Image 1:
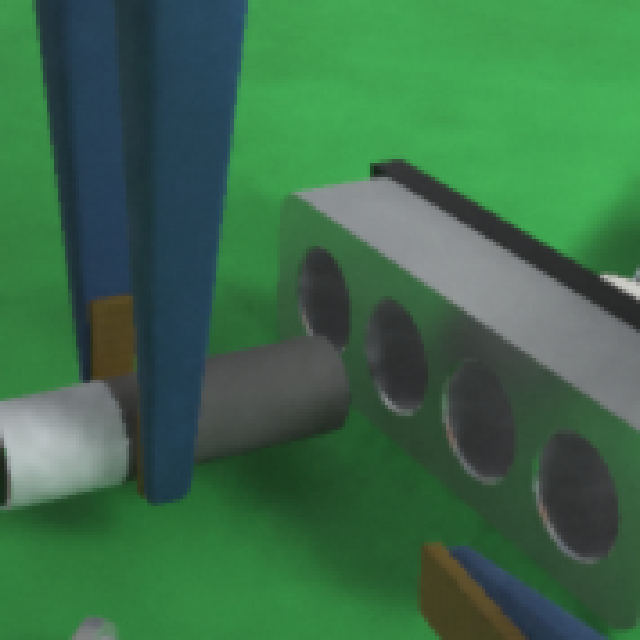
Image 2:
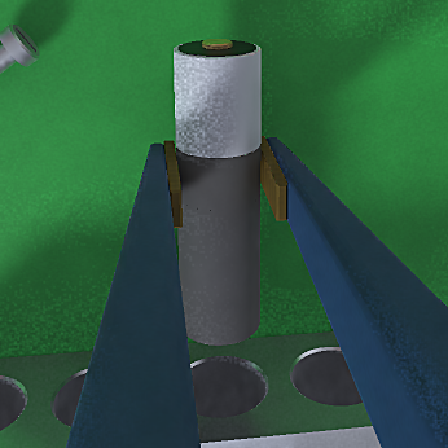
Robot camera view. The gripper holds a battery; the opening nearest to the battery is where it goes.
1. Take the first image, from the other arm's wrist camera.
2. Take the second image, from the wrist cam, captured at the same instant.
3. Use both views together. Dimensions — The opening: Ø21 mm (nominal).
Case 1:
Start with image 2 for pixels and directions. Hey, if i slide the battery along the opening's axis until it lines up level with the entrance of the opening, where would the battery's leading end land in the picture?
(220, 378)

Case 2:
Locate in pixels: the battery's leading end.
(220, 323)

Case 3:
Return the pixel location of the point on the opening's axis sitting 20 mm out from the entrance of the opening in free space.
(220, 308)

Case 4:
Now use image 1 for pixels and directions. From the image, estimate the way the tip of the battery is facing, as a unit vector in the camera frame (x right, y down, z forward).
[0.90, -0.21, 0.39]

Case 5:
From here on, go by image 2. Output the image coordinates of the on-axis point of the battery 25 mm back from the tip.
(219, 223)

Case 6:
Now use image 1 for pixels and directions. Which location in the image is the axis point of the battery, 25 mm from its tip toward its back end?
(204, 410)

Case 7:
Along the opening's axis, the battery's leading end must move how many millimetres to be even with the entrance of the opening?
14.7 mm

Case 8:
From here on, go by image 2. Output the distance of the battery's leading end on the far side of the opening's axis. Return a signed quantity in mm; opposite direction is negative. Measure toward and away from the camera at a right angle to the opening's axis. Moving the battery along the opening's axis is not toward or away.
+2.2

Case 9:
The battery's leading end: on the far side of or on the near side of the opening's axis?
Far side

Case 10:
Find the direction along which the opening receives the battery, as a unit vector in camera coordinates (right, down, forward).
[-0.01, 0.97, 0.24]

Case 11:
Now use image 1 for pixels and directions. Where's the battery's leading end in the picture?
(326, 382)

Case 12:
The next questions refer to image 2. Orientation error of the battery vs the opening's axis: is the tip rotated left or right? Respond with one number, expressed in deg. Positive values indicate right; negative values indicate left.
0

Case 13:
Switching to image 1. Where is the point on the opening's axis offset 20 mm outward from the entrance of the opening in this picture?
(301, 377)

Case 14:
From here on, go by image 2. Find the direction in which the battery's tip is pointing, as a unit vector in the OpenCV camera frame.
[-0.01, 0.97, 0.24]

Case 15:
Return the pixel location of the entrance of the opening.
(221, 384)

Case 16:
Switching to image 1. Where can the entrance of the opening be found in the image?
(395, 356)

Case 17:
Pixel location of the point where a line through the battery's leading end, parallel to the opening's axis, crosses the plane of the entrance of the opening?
(394, 366)

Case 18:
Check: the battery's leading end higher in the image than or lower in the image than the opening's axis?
Lower

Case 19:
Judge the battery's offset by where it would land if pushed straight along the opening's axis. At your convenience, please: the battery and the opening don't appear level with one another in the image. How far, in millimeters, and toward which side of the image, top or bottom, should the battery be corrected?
Toward the top, 1.8 mm
